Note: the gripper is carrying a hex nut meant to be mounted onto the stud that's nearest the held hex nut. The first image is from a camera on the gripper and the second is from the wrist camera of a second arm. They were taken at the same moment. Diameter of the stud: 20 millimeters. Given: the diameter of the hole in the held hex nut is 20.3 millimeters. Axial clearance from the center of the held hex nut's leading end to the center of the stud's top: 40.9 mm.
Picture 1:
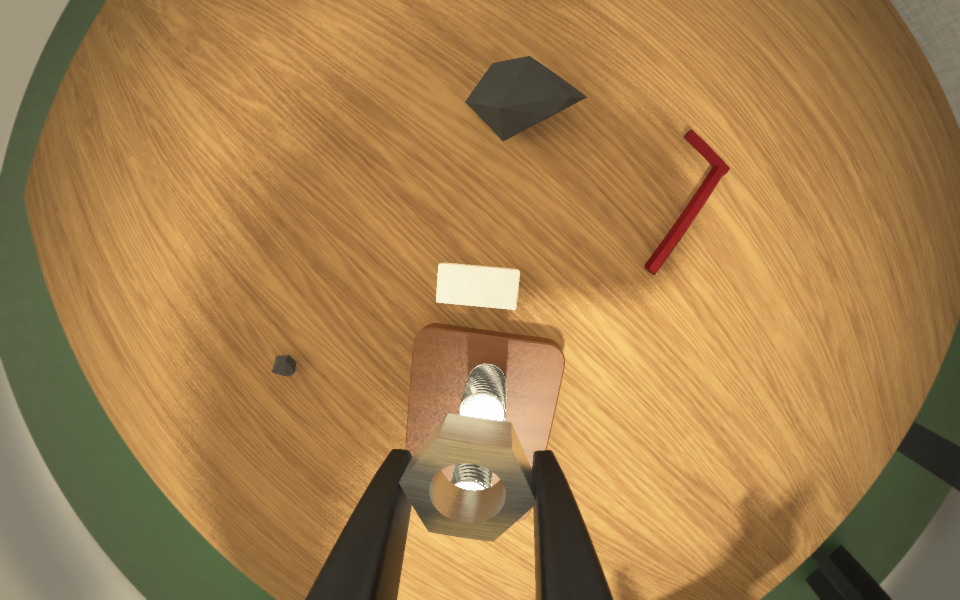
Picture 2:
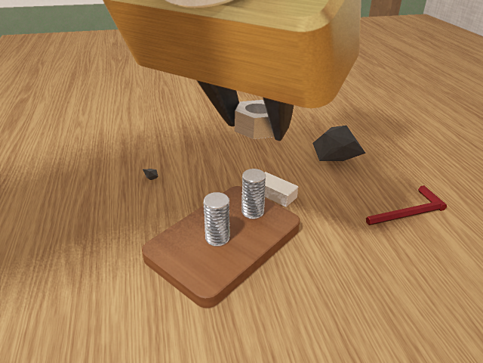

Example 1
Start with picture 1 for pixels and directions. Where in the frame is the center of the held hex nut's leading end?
[472, 463]
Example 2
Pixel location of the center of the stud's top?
[481, 414]
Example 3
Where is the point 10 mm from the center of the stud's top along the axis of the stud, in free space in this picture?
[480, 425]
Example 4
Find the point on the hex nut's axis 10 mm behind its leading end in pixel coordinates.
[469, 481]
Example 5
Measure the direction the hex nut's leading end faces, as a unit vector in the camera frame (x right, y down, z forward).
[0.08, -0.07, 0.99]
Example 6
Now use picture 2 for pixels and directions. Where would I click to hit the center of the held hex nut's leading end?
[257, 129]
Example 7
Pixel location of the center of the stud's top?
[254, 174]
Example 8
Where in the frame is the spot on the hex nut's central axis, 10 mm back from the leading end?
[257, 117]
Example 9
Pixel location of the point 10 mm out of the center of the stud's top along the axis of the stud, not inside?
[254, 164]
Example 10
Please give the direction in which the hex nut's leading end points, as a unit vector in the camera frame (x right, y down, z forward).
[-0.04, 0.85, 0.53]
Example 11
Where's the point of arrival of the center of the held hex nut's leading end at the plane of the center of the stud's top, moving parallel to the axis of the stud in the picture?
[255, 173]
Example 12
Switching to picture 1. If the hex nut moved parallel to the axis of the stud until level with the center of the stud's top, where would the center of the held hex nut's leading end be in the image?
[481, 408]
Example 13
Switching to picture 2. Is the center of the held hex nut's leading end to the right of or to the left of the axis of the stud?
right
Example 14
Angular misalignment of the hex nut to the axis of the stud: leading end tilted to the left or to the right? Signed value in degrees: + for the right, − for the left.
-2
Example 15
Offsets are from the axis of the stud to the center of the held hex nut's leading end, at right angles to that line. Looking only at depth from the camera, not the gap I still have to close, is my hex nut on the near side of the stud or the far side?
It's on the far side.
